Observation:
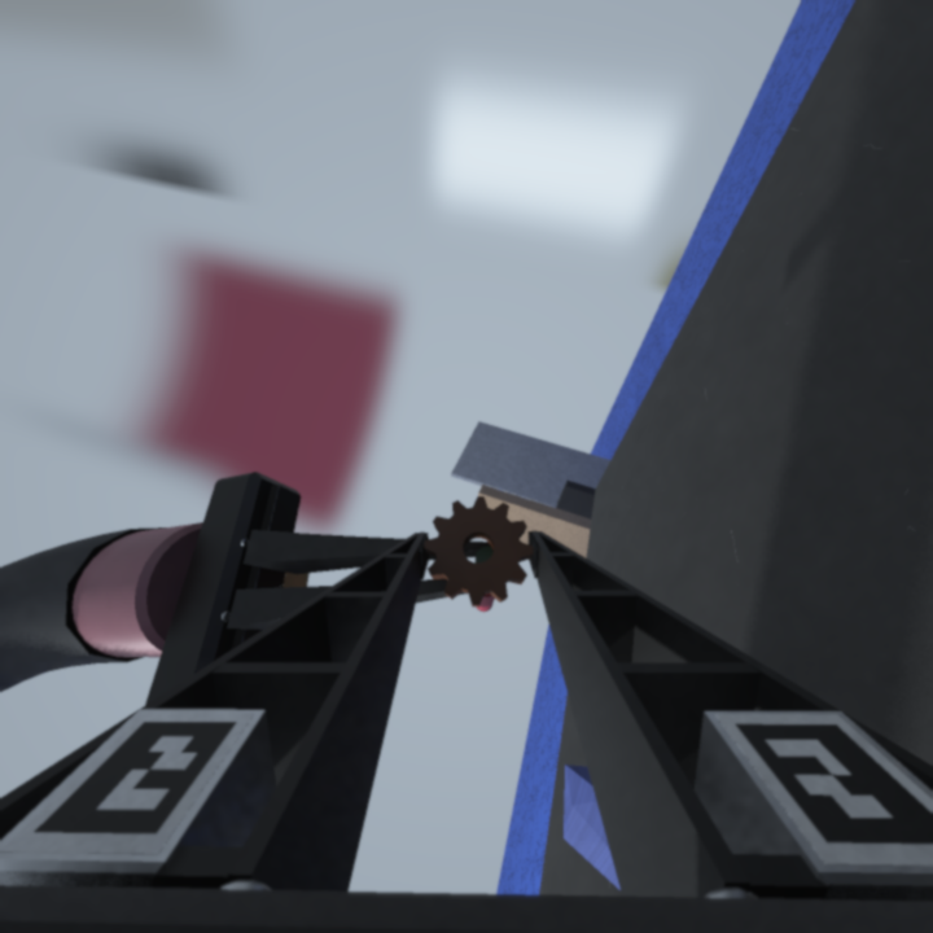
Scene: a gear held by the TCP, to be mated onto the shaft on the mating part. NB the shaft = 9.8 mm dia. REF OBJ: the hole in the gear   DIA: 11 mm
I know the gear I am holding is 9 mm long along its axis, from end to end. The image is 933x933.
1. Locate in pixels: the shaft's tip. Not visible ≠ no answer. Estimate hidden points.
(487, 559)
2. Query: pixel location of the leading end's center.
(478, 552)
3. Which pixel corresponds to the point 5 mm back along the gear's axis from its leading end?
(478, 549)
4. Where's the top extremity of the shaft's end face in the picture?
(487, 546)
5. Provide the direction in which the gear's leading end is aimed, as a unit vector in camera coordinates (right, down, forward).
[0.03, 0.43, 0.90]
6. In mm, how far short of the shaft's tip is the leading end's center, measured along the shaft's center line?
Hard to tell from nearly end-on: about 0 to 9 mm. A side view would help.
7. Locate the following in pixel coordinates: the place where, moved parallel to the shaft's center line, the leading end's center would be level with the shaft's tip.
(478, 553)
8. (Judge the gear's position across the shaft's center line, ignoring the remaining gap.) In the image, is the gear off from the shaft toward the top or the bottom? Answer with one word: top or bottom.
top
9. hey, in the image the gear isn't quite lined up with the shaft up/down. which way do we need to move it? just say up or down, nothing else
down
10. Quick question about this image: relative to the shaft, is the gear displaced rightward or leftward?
It's displaced leftward.
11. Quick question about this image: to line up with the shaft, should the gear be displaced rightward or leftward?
It should be displaced rightward.
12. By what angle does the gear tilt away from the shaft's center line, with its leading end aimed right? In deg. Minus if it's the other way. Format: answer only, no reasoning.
0
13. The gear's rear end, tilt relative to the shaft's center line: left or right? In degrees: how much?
0°
